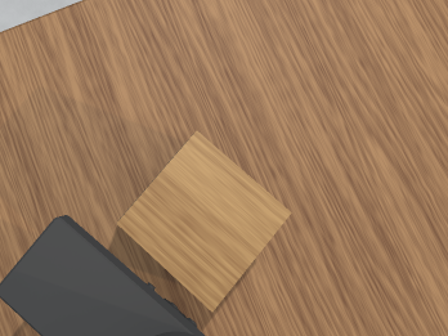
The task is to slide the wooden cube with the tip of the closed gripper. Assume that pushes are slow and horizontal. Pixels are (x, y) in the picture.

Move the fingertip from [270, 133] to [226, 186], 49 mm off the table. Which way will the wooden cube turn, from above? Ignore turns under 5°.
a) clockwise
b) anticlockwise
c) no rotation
c
